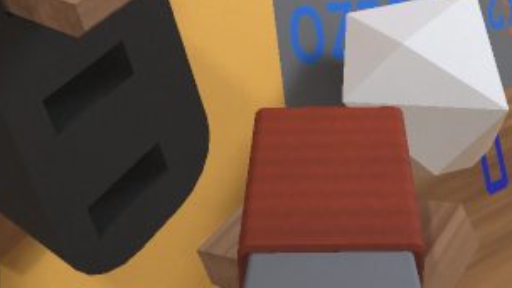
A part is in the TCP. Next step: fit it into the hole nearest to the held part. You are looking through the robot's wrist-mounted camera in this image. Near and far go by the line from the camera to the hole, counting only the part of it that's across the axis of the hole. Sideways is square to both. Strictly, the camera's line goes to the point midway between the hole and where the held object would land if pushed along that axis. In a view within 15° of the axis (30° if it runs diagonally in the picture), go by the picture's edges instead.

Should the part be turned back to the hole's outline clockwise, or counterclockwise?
counterclockwise

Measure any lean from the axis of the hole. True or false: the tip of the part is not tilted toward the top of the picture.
True

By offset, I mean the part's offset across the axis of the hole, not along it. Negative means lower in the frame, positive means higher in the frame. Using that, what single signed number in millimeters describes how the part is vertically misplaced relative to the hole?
+2 mm

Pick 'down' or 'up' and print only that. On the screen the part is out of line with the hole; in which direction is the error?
up

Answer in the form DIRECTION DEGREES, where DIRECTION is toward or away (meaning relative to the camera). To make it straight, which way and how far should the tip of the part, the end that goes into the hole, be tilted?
toward 18

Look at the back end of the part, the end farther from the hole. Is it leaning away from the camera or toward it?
Toward it

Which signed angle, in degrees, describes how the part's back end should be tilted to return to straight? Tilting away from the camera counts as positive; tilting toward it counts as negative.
+18°

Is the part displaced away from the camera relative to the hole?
Yes

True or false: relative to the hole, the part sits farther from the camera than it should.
True

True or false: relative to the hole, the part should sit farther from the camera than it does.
False
